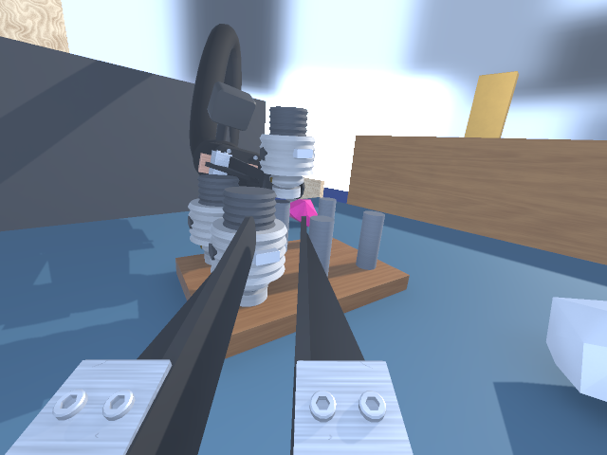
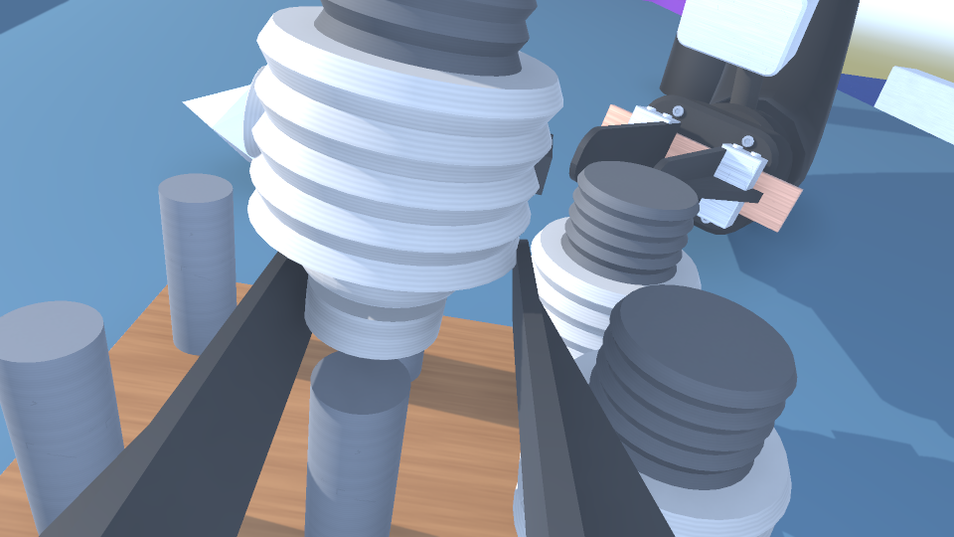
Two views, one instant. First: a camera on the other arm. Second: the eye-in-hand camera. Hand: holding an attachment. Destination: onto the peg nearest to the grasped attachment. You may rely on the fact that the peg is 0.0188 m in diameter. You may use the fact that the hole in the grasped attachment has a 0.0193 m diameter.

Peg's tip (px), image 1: (280, 201)
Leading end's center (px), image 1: (286, 195)
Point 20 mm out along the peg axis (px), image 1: (281, 180)
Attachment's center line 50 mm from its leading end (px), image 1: (287, 139)
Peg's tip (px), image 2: (361, 379)
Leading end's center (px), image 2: (373, 318)
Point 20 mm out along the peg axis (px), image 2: (369, 291)
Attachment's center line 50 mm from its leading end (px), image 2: (417, 62)
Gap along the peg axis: 7.4 mm
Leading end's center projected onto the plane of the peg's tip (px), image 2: (370, 348)
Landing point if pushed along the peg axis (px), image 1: (285, 203)

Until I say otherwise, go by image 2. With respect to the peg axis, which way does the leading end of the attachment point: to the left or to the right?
Left

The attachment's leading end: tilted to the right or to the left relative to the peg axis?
Left

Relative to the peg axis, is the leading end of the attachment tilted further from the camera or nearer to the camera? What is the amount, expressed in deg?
Nearer, 1.7°

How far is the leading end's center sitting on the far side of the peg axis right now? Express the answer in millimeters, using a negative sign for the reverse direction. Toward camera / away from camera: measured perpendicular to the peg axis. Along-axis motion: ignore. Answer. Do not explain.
9.5

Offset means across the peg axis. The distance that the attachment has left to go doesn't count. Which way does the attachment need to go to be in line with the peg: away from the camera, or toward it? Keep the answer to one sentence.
It needs to go toward the camera.
